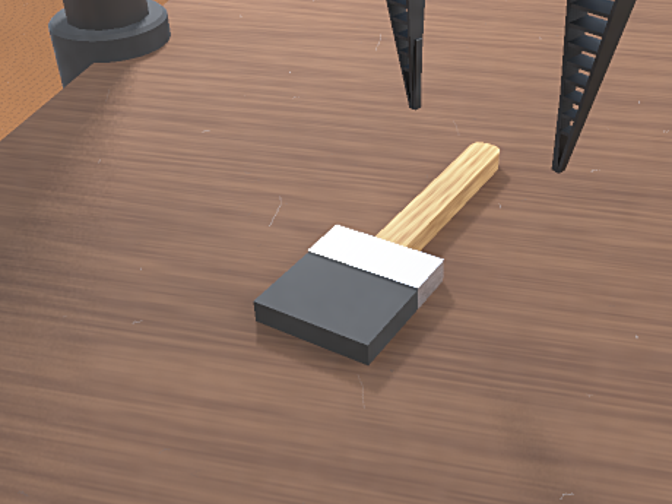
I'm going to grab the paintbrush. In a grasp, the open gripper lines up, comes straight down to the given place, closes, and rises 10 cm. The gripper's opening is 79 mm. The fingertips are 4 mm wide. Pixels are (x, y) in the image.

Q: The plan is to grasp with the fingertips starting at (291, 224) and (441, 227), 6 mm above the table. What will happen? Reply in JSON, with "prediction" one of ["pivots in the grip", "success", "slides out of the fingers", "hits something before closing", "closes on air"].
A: {"prediction": "success"}
